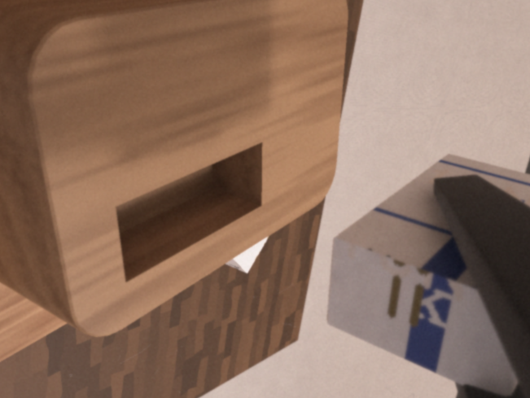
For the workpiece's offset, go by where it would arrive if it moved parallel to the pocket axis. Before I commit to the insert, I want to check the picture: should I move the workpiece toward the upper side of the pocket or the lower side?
Move it toward the lower side in the picture.
